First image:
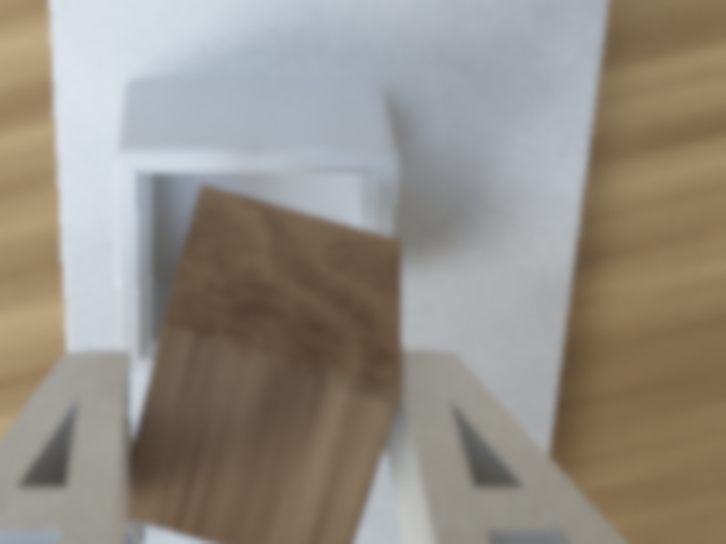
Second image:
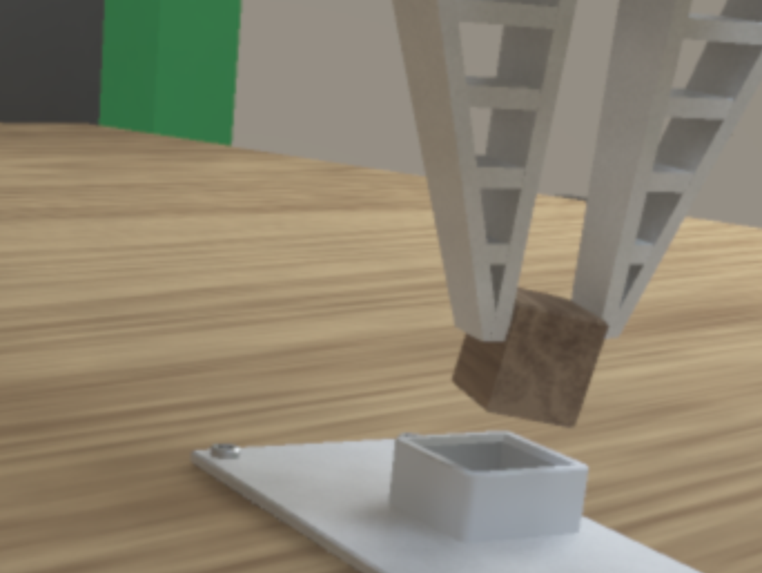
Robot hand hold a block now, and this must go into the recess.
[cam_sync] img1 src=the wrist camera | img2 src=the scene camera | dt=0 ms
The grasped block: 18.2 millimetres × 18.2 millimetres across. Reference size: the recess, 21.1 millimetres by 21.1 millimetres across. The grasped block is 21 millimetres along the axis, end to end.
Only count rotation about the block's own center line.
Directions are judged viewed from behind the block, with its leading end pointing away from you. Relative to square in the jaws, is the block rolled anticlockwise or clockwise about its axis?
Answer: Clockwise

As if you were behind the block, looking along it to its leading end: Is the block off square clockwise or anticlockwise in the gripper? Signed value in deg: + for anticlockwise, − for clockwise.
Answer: -13

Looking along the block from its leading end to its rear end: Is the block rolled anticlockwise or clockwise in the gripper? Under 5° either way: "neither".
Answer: Anticlockwise
